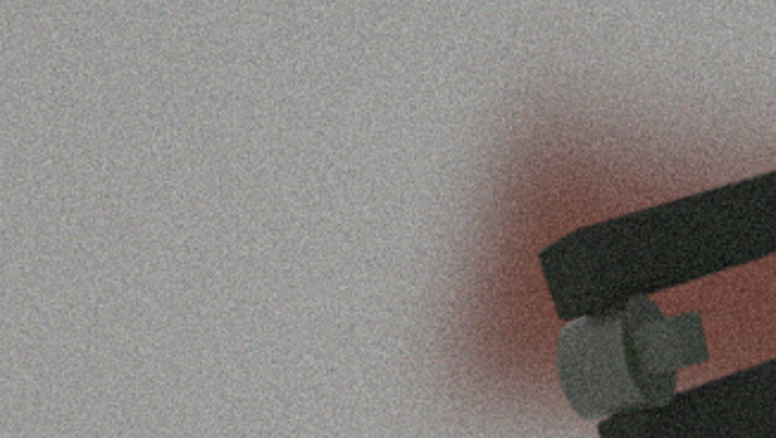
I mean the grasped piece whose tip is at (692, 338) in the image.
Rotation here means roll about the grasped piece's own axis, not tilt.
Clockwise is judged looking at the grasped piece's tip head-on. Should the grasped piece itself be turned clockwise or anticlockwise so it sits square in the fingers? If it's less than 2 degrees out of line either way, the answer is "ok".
Anticlockwise
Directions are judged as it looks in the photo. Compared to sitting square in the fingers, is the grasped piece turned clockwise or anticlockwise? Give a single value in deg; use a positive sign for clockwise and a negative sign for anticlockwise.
7.1
